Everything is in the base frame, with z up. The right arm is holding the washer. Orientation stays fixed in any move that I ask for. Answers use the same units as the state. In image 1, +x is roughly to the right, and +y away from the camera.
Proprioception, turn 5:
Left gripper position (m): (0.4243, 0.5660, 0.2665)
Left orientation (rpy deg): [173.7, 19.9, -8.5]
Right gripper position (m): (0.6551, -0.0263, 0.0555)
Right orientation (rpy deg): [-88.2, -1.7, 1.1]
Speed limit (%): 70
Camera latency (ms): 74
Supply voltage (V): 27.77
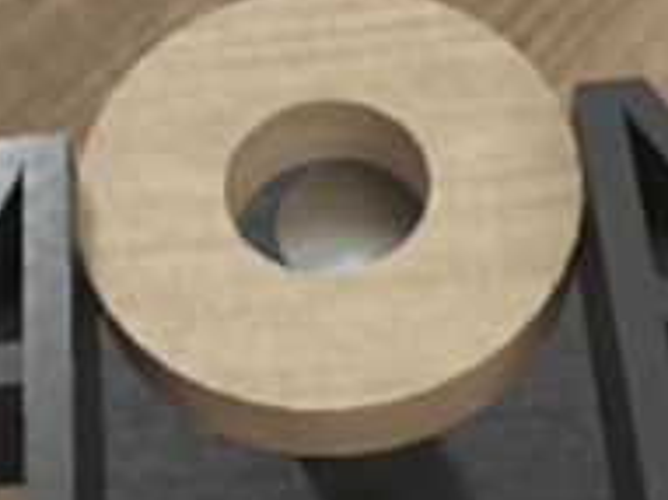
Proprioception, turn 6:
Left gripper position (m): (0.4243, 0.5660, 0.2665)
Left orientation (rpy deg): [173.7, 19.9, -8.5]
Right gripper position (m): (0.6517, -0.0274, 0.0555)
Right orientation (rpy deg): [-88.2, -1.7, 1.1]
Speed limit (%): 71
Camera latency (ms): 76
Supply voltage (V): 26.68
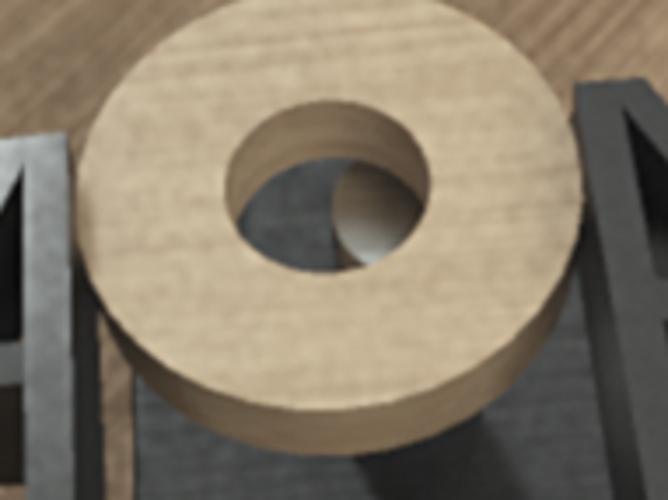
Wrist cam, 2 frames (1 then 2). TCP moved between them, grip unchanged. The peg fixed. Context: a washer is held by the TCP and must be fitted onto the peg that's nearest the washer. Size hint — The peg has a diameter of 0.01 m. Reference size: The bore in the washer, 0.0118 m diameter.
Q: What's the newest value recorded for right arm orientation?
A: [-88.2, -1.7, 1.1]

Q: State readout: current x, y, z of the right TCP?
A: (0.6517, -0.0274, 0.0555)

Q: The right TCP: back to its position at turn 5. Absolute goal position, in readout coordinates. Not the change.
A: (0.6551, -0.0263, 0.0555)

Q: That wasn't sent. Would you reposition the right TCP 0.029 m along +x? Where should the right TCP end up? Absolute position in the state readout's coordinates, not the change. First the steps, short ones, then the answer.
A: Now at (0.6517, -0.0274, 0.0555)
Move by (0.0290, 0.0000, 0.0000)
x: 0.6517 + 0.0290 = 0.6807
y: -0.0274 + 0.0000 = -0.0274
z: 0.0555 + 0.0000 = 0.0555
Answer: (0.6807, -0.0274, 0.0555)
